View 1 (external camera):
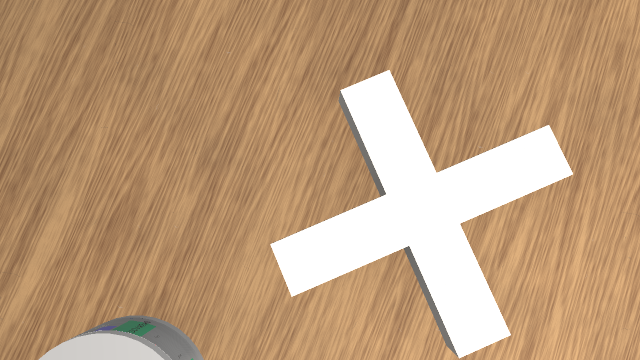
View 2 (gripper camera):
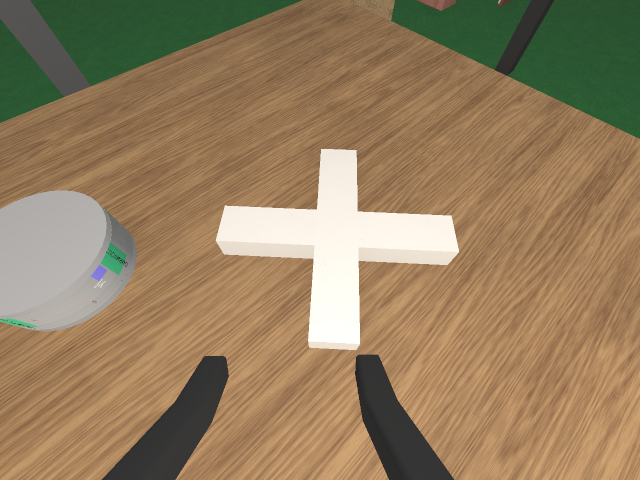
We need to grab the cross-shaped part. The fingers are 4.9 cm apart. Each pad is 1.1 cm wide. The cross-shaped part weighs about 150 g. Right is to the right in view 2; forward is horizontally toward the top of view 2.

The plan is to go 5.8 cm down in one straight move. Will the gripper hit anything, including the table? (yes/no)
no
